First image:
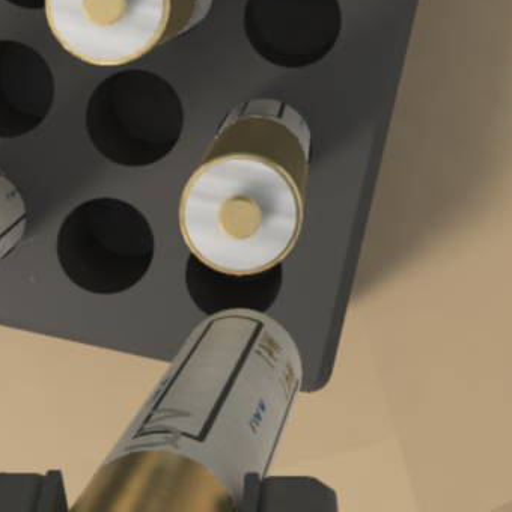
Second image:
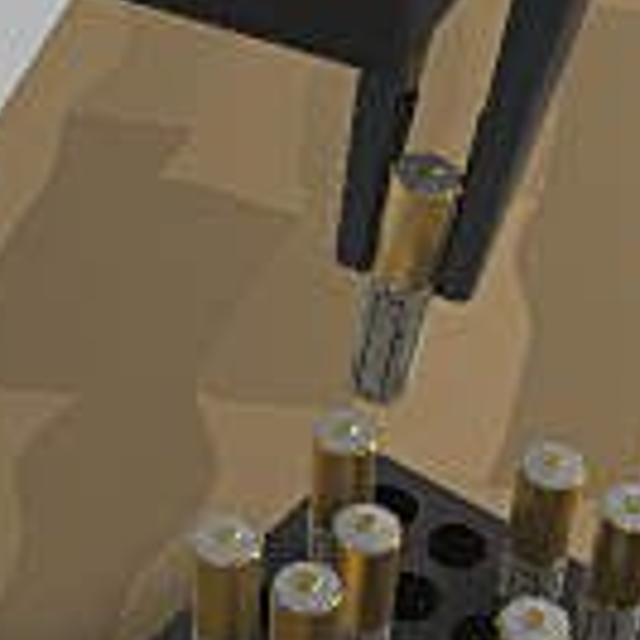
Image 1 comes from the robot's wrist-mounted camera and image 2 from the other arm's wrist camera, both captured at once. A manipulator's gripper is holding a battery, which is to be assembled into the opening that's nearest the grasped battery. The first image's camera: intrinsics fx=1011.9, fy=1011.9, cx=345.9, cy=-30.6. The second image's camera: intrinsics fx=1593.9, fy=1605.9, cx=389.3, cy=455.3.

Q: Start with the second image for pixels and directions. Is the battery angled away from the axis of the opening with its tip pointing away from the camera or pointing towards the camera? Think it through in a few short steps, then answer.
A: Tip at (377, 385)
30 mm back along its center line: (410, 246)
If it were straight, that would be at (390, 237)
The difference has a component of 5.7 px towards the camera
At about 3.92 px/mm, that's 5.7 / 3.92 = 1.5 mm
Its tail end leans asin(1.5 / 30) = 3° that way, so its tip points away from the camera
=> Away

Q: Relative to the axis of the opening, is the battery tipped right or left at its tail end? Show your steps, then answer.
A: Tip at (377, 385)
30 mm back along its center line: (410, 246)
If it were straight, that would be at (390, 237)
The difference has a component of 21.3 px right
At about 6.53 px/mm, that's 21.3 / 6.53 = 3.3 mm
Its tail end leans asin(3.3 / 30) = 6° that way, so its tip points left
=> Right

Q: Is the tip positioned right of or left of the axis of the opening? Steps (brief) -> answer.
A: Tip at (377, 385), opening at (387, 507)
Gap along the axis ≈ 28.4 mm
Pushed straight in, it lands at (367, 504)
Its miss has a component of 19.9 px left
Scale that way ≈ 5.59 px/mm
Offset = 19.9 / 5.59 = 3.6 mm
=> Left

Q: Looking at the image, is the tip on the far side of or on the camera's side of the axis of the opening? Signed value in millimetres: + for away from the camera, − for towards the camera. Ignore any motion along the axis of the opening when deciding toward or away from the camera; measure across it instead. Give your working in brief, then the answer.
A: The second image: tip at (377, 385), opening at (387, 507)
The first image: tip at (242, 368), opening at (233, 274)
Let g be the gap along the axis, d the offset away from the second image's camera, and s the offset to the right in the second image
s ≈ -3.6 mm
In the second image it looks 19.9 mm out along the axis: 0.7 g + 0.71 d + 0.01 s = 19.9
In the first image it looks 3.0 mm across the axis (right is positive): 0.58 d - 0.82 s = 3.0
Solving: g = 28.4 mm, d = 0.1 mm
=> 0.1
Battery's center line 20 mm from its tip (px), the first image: (180, 488)
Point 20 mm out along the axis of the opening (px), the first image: (213, 342)
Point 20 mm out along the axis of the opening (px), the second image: (395, 424)
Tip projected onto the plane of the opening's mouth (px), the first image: (263, 265)

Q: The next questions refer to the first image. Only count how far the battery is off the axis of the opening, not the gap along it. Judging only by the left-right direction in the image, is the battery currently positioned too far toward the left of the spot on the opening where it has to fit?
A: No
